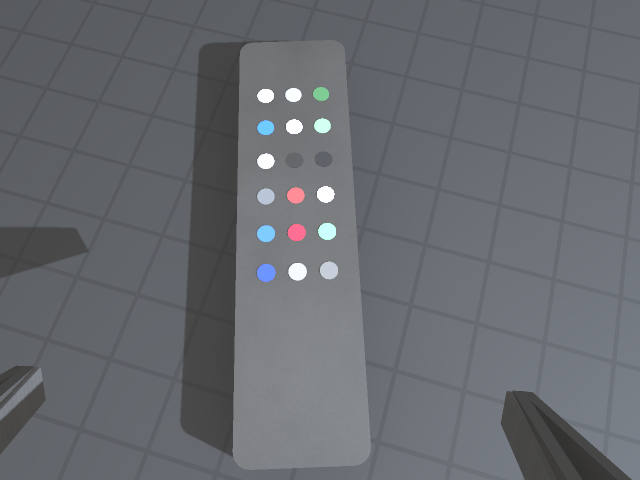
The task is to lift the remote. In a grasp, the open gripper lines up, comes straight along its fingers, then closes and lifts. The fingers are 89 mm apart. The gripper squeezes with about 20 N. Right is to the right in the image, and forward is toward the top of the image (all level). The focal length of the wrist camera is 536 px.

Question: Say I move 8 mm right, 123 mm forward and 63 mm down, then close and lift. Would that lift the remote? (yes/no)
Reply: no
